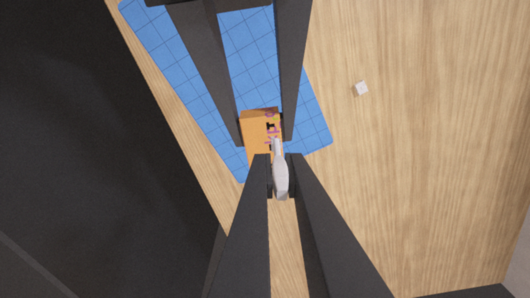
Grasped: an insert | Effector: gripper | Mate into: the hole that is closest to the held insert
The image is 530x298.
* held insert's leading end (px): [275, 139]
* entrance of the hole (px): [270, 125]
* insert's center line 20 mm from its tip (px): [277, 160]
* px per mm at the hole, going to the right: 1.5
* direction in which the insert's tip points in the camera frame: [-0.02, -0.54, 0.84]
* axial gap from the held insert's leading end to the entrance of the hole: 28.2 mm
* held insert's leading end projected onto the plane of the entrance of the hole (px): [272, 117]
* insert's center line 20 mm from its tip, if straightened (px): [278, 160]
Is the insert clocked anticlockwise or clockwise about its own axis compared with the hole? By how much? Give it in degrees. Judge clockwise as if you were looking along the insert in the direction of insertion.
Hard to tell from this view: probably between 26.0° clockwise and 9.0° anticlockwise. I'd look again from closer, or from another side.
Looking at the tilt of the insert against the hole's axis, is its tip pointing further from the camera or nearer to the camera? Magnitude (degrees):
0.0°
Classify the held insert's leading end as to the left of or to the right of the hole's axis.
right
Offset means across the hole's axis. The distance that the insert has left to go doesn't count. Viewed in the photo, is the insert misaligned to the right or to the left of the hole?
Right
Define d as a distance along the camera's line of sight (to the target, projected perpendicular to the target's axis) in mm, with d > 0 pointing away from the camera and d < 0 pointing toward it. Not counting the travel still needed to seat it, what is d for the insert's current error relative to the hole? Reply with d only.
-5.7
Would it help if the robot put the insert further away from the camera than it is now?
Yes
